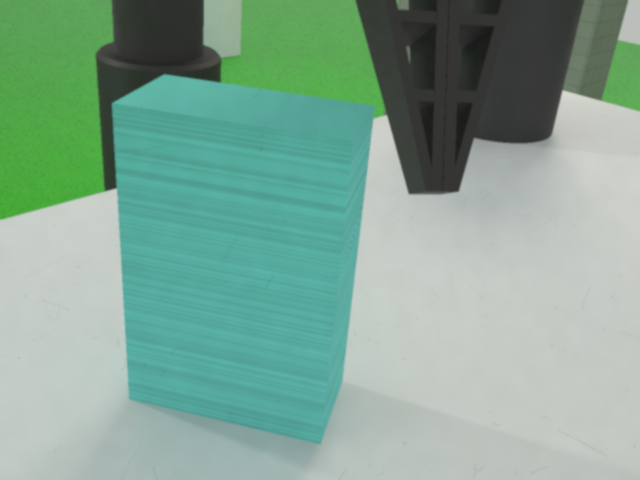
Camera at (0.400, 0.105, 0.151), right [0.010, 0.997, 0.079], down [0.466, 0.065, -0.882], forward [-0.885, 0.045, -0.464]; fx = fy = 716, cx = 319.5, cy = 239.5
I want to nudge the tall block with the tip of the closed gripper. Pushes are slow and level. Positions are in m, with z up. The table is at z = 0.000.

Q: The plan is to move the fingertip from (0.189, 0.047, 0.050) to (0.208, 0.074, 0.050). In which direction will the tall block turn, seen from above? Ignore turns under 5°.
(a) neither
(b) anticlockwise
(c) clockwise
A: a

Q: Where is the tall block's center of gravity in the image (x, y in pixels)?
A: (243, 262)
